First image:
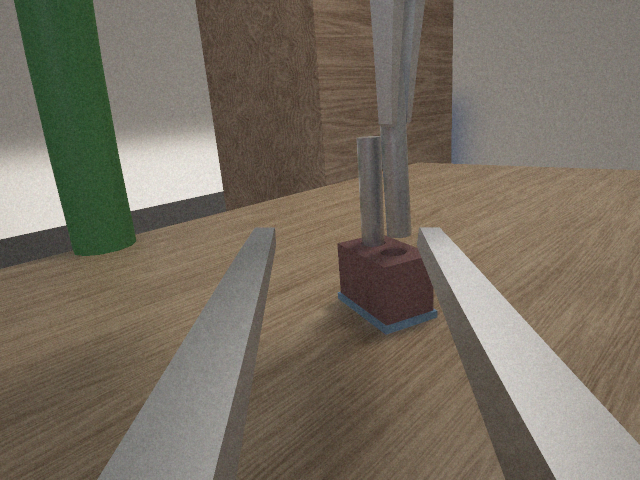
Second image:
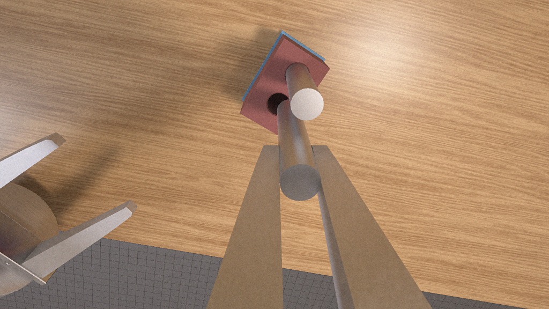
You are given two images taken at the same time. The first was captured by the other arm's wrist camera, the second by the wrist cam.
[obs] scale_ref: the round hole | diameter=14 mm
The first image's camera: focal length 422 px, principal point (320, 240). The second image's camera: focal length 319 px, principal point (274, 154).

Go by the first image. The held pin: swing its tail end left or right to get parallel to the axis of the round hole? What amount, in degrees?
2° right
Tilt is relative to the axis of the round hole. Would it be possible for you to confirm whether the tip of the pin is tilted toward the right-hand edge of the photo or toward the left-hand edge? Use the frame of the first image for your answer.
It is tilted toward the right-hand edge.
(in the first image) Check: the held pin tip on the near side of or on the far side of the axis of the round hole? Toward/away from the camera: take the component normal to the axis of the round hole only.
far side
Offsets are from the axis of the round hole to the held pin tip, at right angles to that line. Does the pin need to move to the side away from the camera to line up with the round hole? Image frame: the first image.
No
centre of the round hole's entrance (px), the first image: (393, 251)
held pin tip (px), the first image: (399, 234)
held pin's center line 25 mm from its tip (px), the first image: (396, 191)
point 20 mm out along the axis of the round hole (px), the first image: (392, 217)
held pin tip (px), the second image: (288, 110)
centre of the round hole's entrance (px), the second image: (278, 104)
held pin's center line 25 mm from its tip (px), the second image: (290, 123)
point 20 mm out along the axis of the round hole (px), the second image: (279, 114)
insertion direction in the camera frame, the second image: [0.00, -0.42, 0.91]
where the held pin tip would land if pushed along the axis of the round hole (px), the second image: (288, 106)
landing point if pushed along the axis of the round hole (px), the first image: (399, 248)
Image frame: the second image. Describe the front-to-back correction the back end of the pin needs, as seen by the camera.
Leaning away from the camera
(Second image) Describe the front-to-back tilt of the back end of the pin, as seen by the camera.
Leaning toward the camera
